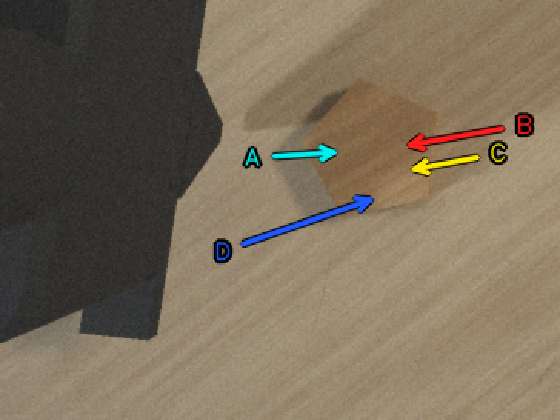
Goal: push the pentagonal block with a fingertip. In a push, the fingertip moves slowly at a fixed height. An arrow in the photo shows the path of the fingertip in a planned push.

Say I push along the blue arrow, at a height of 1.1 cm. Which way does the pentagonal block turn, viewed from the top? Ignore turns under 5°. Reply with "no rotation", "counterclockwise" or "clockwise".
counterclockwise

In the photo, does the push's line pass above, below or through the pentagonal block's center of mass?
Below it

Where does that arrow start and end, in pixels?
From [243, 243] to [369, 200]
